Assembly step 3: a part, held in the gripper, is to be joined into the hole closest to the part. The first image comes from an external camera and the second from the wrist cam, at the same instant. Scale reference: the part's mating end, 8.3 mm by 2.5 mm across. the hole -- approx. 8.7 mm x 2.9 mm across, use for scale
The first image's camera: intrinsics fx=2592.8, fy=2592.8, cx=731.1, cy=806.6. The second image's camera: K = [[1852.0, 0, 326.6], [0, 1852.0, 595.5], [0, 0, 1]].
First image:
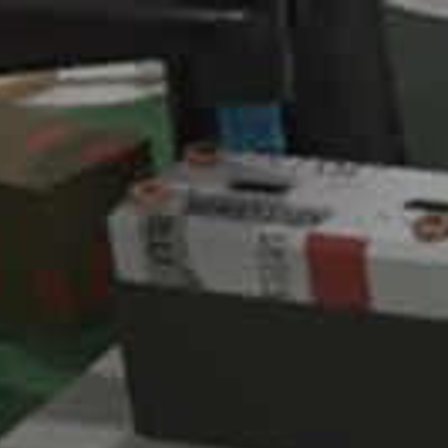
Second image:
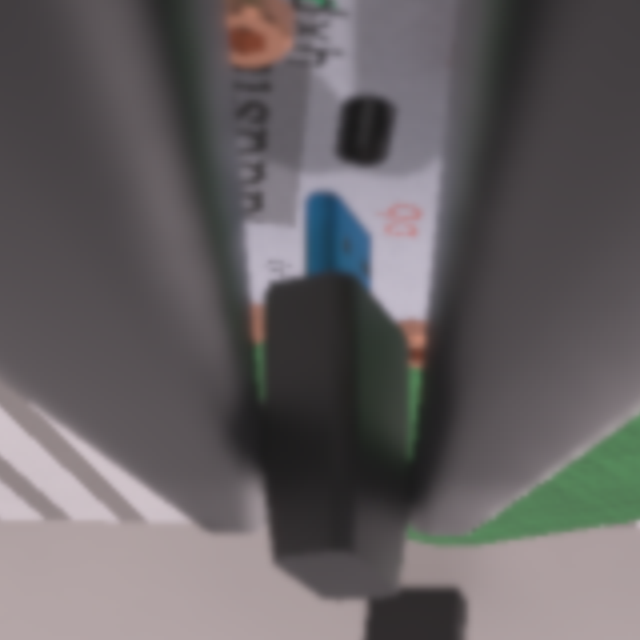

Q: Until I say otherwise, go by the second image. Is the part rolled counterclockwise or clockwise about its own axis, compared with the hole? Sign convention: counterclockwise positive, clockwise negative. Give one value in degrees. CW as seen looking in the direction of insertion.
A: 25
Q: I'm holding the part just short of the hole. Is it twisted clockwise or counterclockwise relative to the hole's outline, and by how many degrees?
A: Counterclockwise, 25 degrees.
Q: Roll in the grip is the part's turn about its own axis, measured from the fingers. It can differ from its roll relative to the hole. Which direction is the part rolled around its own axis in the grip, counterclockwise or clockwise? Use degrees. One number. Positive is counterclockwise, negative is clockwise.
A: 21
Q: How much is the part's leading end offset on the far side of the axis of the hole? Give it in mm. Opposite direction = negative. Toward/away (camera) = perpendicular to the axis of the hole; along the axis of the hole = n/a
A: 0.9
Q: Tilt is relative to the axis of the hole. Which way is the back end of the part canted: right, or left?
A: It's canted right.
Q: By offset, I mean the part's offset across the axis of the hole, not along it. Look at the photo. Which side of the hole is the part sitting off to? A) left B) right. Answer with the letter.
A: A
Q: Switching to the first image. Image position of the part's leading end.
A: x=253, y=149
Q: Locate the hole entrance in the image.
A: x=257, y=187
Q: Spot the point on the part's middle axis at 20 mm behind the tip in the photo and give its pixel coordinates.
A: x=237, y=4
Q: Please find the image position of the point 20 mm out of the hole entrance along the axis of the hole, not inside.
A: x=236, y=48
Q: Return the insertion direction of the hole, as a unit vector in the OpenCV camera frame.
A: [0.04, 0.81, 0.58]
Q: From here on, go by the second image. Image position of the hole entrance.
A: x=365, y=131
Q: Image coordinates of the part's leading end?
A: x=339, y=216
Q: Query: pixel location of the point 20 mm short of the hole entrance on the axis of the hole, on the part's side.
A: x=336, y=404
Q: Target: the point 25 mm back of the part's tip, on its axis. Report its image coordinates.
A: x=337, y=570
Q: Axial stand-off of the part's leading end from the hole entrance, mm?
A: 6.1 mm
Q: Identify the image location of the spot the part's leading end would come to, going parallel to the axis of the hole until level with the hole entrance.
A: x=347, y=136
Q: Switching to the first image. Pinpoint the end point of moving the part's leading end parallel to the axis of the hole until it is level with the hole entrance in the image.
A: x=259, y=191
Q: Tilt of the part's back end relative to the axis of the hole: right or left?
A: right
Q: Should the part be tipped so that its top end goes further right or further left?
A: left
